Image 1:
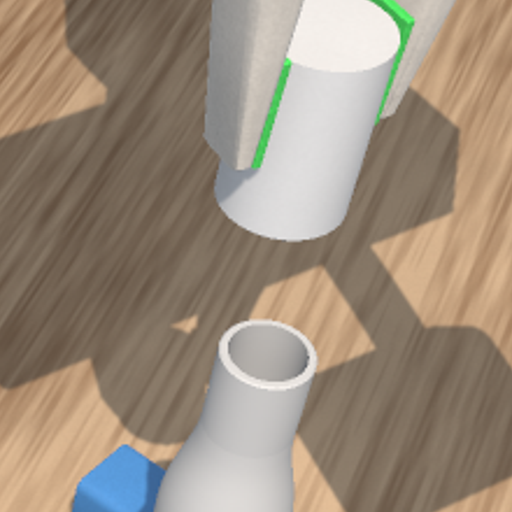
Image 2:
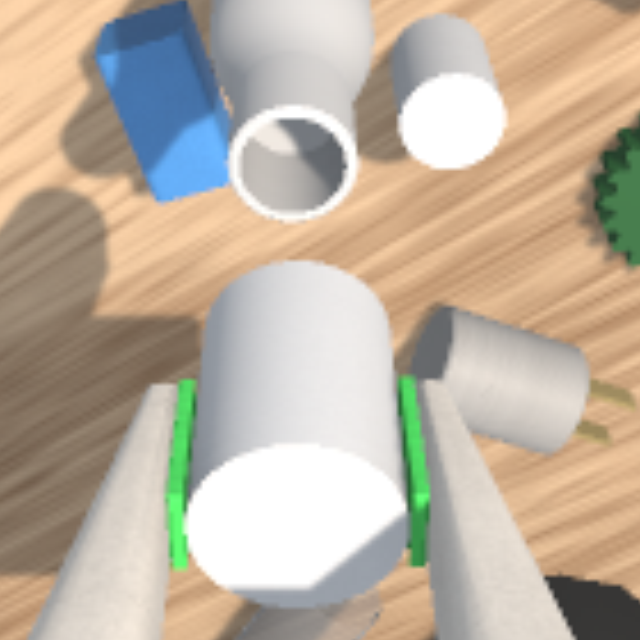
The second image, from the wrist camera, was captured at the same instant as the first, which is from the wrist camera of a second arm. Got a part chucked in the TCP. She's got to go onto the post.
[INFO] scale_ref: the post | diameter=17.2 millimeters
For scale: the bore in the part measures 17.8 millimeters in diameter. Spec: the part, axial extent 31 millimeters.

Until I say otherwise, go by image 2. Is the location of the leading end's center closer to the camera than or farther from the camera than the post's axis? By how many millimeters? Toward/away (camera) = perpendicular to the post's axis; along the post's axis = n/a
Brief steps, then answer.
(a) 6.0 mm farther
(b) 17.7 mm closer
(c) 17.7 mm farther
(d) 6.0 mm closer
Image 2: leading end at (297, 337), post at (292, 166)
Image 1: leading end at (280, 197), post at (268, 352)
Let g be the gap along the axis, d the offset away from image 2's camera, and s the offset to the right in image 2
s ≈ 0.3 mm
In image 2 it looks 19.5 mm out along the axis: 0.48 g + 0.88 d = 19.5
In image 1 it looks 24.2 mm out along the axis: 0.73 g + 0.45 d - 0.51 s = 24.2
Solving: g = 29.7 mm, d = 6.0 mm
So: a
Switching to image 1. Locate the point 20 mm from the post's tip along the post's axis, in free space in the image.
(293, 264)
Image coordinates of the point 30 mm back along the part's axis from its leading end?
(324, 35)
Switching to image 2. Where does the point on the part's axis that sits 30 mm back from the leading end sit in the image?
(297, 521)
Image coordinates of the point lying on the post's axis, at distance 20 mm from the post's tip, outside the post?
(293, 247)
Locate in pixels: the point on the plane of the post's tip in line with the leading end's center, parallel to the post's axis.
(295, 208)
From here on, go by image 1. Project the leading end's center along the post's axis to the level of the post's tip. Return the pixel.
(245, 330)
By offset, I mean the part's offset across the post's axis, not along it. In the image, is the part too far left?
Yes
